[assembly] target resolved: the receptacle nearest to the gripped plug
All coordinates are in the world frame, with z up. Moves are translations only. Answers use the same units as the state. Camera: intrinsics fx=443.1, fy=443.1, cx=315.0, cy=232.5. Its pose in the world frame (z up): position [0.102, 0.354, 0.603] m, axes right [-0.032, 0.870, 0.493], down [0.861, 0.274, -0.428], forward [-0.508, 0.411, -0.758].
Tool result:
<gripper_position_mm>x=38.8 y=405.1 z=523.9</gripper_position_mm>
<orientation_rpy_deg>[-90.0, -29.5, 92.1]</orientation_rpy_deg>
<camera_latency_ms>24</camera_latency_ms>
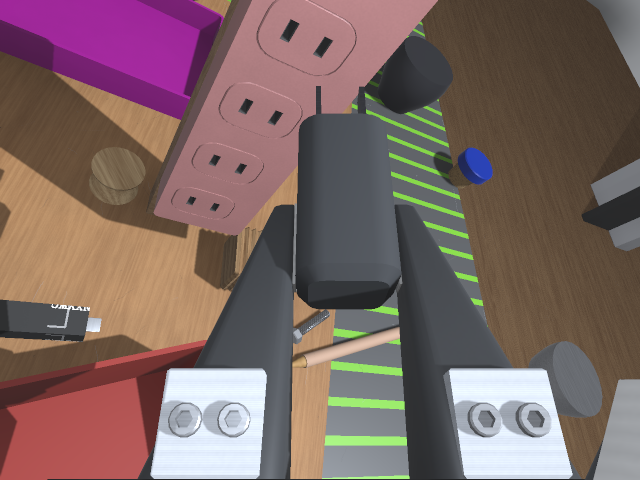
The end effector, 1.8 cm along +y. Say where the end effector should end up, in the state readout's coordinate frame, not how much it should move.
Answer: x=38.8 y=423.1 z=523.9
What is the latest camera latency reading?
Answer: 24 ms
